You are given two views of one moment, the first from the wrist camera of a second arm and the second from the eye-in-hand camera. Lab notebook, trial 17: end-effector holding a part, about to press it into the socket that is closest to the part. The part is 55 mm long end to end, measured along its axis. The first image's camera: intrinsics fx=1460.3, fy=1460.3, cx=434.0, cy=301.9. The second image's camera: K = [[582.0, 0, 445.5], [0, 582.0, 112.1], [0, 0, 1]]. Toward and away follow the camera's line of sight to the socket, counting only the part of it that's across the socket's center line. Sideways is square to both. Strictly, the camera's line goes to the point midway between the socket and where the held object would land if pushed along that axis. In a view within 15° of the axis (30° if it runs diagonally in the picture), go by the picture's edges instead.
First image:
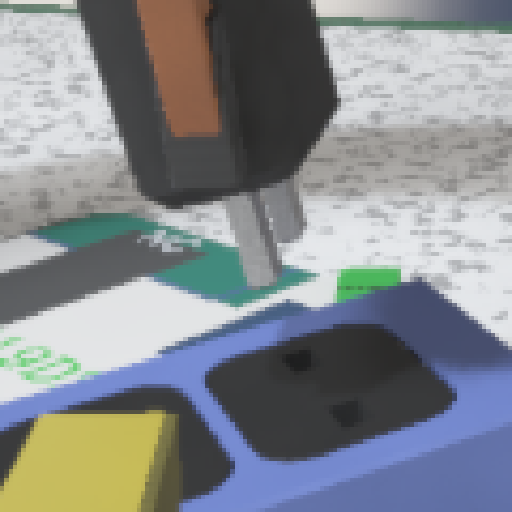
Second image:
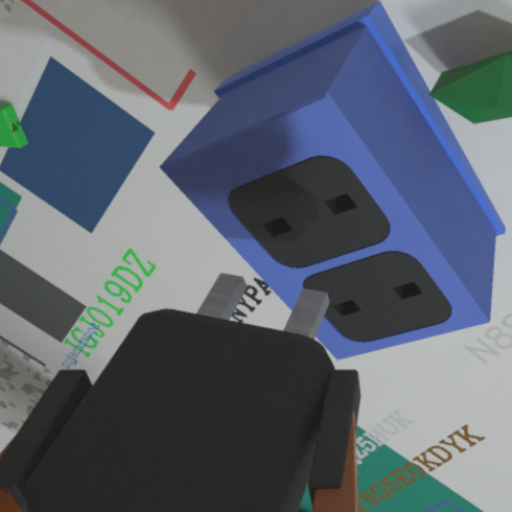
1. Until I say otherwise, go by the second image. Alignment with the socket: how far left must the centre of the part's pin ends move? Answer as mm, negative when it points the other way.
0.0
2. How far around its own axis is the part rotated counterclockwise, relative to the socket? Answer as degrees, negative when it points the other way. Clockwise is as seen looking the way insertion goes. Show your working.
Across its leading end, its midline runs from (223, 276) to (329, 295)
Matched to the socket, that would run from (236, 292) to (318, 278)
So it's rolled about 28° clockwise
Final answer: -28
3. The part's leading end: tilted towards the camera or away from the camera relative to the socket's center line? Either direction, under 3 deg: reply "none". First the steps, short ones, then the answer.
Leading end at (275, 285)
30 mm back along its center line: (213, 407)
If it were straight, that would be at (221, 400)
The difference has a component of 12.1 px away from the camera
At about 2.53 px/mm, that's 12.1 / 2.53 = 4.8 mm
Its tail end leans asin(4.8 / 30) = 9° that way, so its leading end points towards the camera
Final answer: towards
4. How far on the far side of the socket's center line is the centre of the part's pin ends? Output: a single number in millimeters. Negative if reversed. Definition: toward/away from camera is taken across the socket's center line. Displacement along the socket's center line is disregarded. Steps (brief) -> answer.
The second image: leading end at (275, 285), socket at (308, 216)
The first image: leading end at (281, 258), socket at (325, 385)
Let g be the gap along the axis, d the offset away from the second image's camera, and s the offset to the right in the second image
s ≈ 0.0 mm
In the second image it looks 18.5 mm out along the axis: 0.73 g + 0.69 d = 18.5
In the first image it looks -3.2 mm across the axis (right is positive): -0.79 d - 0.61 s = -3.2
Solving: g = 21.5 mm, d = 4.1 mm
Final answer: 4.1
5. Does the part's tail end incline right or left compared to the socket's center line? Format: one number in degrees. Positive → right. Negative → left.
-1
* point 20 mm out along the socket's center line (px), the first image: (305, 270)
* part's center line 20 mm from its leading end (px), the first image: (243, 134)
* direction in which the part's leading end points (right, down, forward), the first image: [0.25, 0.92, 0.31]
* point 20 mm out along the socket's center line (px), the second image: (282, 271)
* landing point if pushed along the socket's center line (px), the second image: (303, 225)
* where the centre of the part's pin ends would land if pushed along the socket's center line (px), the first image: (304, 382)
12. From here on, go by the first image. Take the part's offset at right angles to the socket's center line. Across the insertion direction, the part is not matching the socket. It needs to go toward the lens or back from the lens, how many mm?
Toward the lens, 2.6 mm.
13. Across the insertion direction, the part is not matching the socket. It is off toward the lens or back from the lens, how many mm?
Back from the lens, 2.6 mm.
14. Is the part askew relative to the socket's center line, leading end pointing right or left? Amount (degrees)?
right, 6 deg
